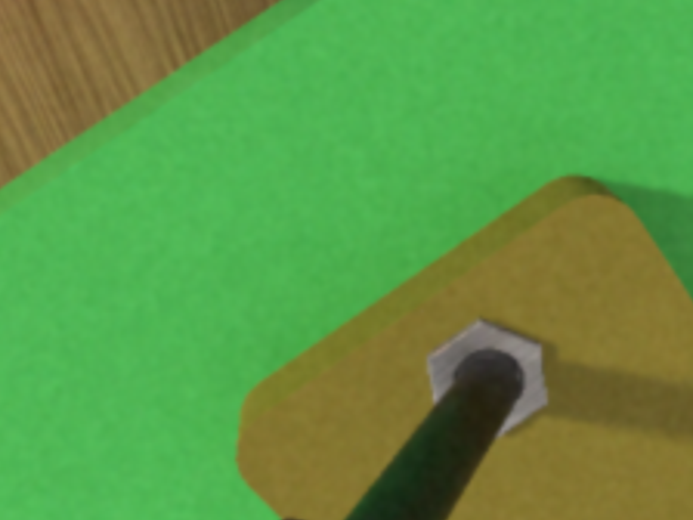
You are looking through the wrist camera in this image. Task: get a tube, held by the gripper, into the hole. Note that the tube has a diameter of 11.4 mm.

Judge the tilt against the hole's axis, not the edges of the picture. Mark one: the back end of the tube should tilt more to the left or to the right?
right
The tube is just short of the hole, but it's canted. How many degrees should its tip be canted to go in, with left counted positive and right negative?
+17°
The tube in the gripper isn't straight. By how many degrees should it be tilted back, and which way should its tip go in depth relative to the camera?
9°, tip toward the camera
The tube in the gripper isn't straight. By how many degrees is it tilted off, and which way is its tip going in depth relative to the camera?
9°, tip away from the camera
